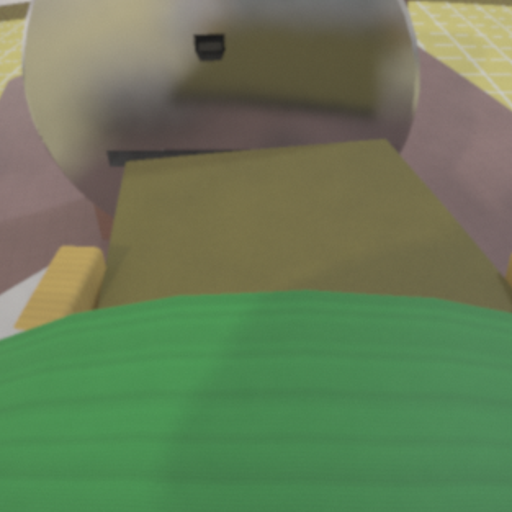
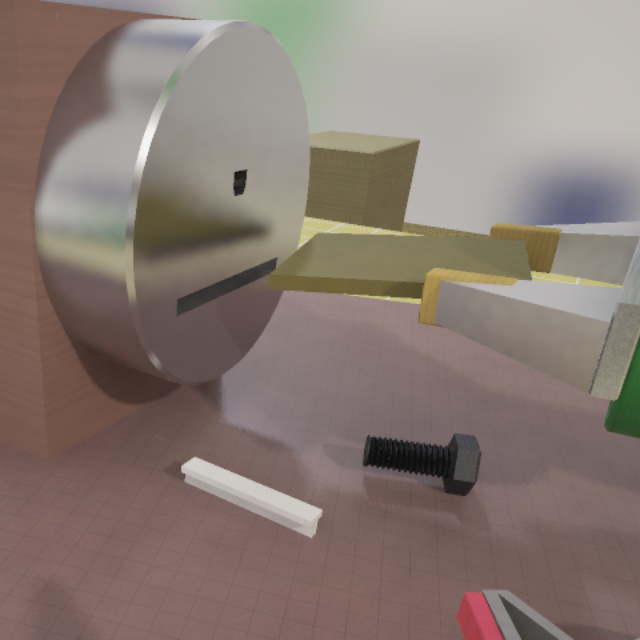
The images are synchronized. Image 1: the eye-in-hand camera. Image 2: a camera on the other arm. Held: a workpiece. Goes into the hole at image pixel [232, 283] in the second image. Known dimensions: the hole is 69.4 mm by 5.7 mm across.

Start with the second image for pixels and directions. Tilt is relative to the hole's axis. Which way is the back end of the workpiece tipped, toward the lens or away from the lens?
Away from the lens

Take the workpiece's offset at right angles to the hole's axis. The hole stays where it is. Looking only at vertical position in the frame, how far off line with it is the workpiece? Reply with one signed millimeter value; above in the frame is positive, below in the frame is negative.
+13.5 mm

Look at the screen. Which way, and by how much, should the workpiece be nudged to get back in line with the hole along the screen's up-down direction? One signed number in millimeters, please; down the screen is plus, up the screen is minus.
+13.5 mm

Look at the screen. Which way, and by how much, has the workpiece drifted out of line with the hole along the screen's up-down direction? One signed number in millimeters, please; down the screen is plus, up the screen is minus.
-13.5 mm

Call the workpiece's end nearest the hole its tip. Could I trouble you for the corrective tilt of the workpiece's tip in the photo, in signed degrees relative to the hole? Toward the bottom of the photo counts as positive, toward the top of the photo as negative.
-9°

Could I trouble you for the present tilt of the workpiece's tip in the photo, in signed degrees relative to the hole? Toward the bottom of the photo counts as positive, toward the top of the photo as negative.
+9°

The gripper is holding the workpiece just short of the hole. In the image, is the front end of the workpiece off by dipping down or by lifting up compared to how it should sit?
down

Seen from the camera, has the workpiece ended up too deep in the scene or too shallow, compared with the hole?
Too deep

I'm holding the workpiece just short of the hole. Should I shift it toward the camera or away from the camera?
I should shift it toward the camera.
